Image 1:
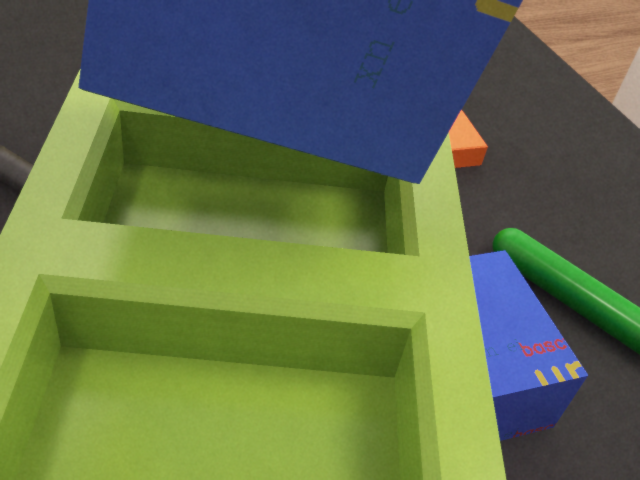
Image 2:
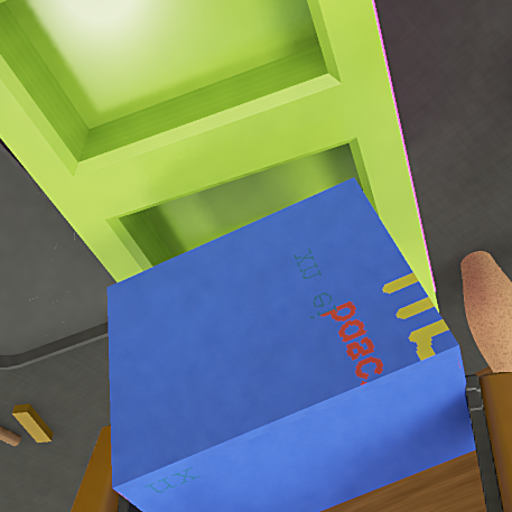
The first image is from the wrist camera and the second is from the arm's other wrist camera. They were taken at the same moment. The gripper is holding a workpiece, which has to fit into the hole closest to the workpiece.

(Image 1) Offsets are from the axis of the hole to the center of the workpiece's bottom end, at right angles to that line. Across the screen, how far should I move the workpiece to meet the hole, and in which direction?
1 mm to the left

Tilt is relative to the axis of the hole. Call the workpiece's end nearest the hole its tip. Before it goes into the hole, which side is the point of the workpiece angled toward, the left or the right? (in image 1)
It's angled toward the left.

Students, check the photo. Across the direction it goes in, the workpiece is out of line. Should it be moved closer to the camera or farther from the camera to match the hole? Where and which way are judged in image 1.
Closer
